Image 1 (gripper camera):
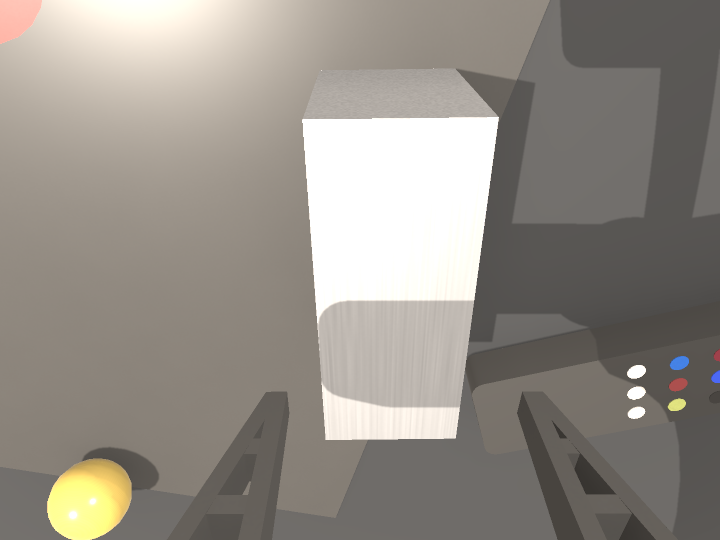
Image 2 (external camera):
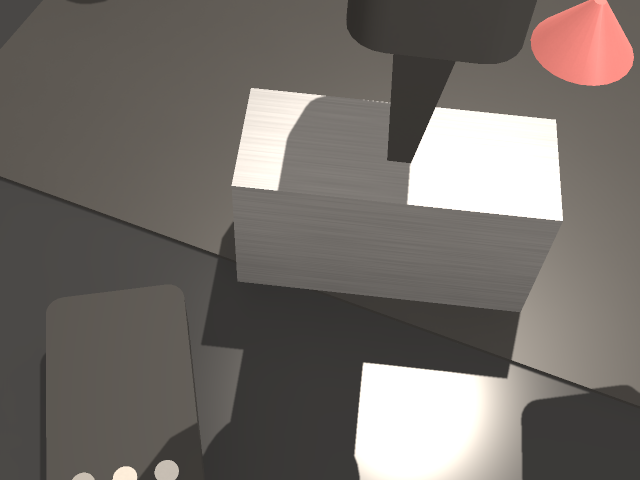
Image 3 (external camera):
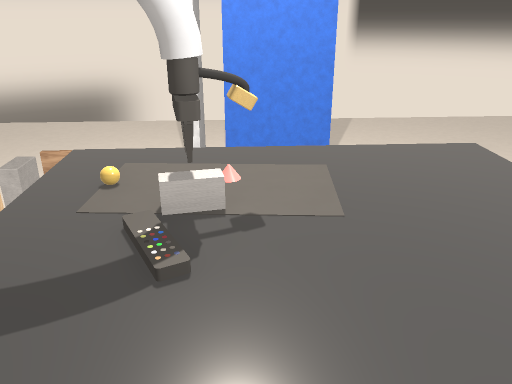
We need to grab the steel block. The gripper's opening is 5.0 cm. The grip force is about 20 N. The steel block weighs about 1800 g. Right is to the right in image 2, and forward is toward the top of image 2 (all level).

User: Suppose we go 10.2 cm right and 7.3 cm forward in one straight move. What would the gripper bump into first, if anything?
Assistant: Nothing
